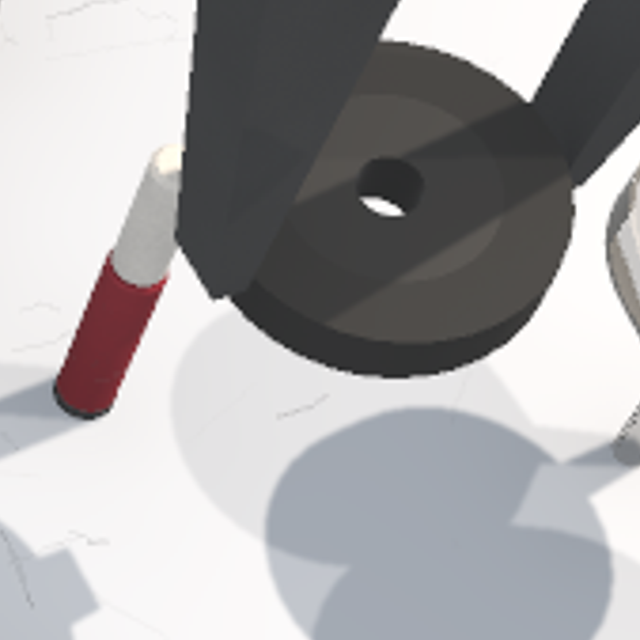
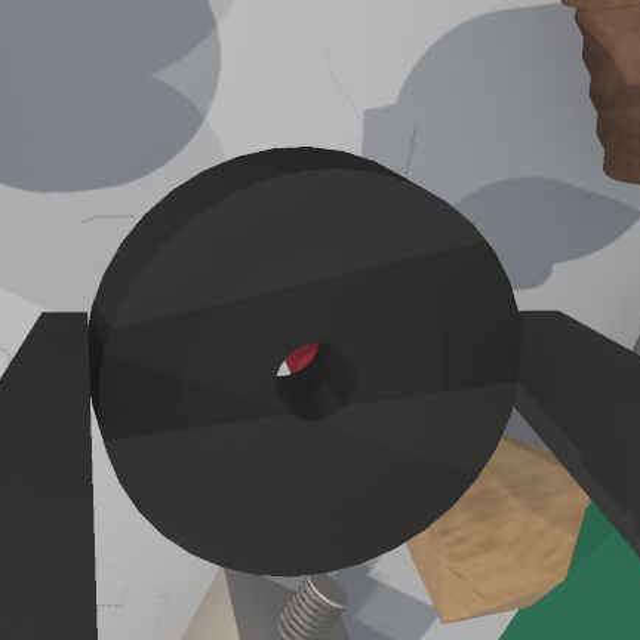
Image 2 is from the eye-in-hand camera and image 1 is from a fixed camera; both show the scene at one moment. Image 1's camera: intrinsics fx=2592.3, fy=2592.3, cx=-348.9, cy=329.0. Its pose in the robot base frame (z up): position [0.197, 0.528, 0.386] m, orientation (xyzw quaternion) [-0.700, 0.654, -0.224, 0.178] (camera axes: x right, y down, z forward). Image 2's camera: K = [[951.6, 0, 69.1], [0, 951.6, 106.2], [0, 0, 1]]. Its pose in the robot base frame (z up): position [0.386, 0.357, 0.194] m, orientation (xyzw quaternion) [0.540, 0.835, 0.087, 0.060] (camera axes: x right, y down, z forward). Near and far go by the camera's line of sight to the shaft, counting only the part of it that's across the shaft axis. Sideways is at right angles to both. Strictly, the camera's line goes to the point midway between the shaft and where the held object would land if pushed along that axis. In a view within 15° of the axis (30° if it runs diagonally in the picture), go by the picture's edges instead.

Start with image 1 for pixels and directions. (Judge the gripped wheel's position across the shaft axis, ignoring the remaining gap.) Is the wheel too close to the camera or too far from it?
Too close
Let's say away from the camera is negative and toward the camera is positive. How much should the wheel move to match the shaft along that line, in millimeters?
-4 mm
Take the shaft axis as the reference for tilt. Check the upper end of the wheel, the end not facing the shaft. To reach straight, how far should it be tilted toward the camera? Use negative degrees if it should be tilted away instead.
-6°
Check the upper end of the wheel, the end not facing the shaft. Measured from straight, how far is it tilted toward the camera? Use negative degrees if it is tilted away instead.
6°
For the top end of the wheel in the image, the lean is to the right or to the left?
left
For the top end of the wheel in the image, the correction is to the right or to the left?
right
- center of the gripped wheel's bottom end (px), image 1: (374, 226)
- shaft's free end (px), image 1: (180, 164)
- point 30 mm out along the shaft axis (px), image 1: (232, 42)
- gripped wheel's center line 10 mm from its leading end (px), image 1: (388, 190)
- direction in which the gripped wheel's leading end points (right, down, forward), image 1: [0.04, 0.49, 0.87]
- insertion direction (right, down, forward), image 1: [-0.08, 0.54, 0.84]
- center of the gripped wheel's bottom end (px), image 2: (283, 340)
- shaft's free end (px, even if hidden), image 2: (375, 470)
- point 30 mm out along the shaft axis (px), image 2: (455, 622)
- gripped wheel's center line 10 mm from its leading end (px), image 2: (311, 376)
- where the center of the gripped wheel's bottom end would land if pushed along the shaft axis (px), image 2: (267, 308)
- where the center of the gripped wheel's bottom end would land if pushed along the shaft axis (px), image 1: (354, 264)
